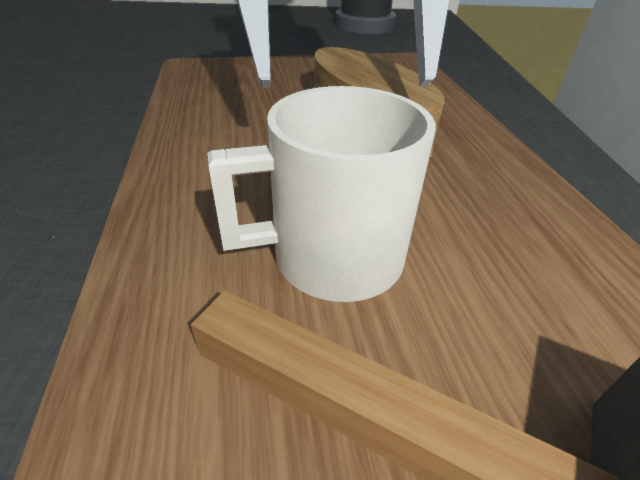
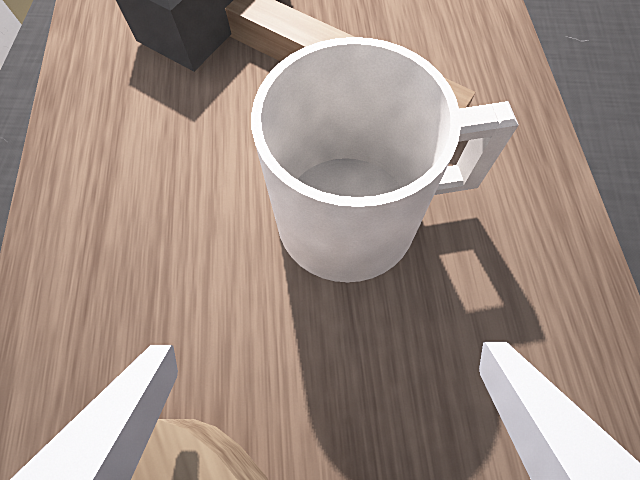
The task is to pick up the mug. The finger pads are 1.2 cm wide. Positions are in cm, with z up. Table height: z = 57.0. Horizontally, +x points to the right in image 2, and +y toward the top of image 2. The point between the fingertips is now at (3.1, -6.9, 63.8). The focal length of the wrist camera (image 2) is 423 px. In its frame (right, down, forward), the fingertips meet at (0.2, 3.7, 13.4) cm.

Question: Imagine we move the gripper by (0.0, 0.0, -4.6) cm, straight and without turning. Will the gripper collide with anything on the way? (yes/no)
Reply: yes
